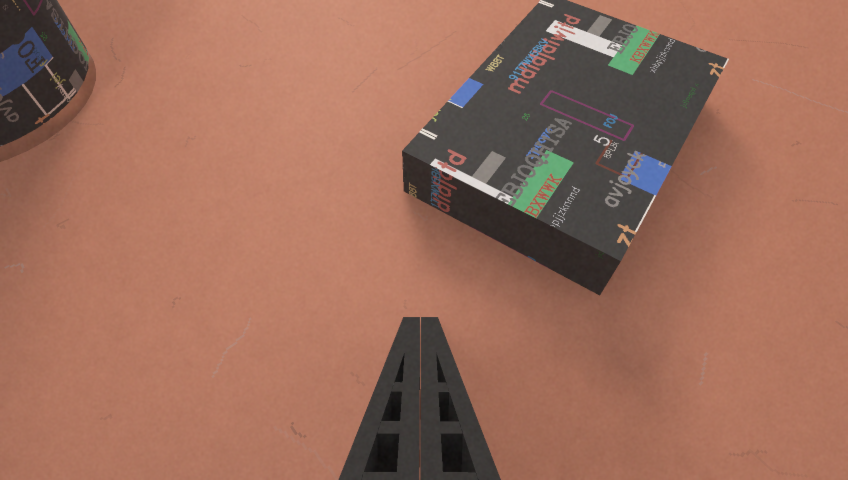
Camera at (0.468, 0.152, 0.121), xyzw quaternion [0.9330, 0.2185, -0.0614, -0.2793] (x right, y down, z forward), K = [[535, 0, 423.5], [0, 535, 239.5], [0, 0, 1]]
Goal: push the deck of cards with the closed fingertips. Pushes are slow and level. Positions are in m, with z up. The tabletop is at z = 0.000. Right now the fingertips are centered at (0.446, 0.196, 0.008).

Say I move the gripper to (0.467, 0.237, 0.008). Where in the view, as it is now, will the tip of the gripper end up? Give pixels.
(566, 232)

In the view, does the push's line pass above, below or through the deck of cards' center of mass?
Below it

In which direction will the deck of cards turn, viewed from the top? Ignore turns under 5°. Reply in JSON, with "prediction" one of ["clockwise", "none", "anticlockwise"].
{"prediction": "anticlockwise"}
